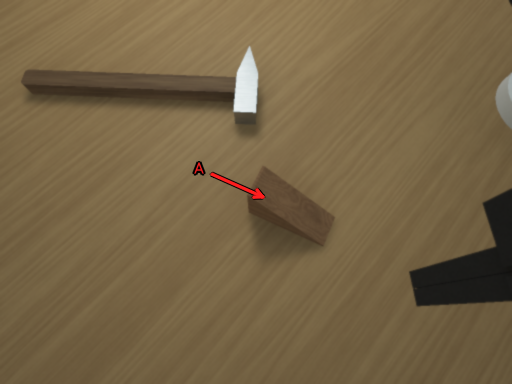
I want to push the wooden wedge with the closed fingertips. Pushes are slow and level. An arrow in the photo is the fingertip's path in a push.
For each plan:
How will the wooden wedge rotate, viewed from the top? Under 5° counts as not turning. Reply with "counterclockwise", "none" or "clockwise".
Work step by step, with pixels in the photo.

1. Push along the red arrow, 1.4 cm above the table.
Center of mass: (281, 205)
Path: (212, 174) to (262, 196)
The line of the push goes through the center of mass.
That leaves almost no lever to turn it.
Answer: none
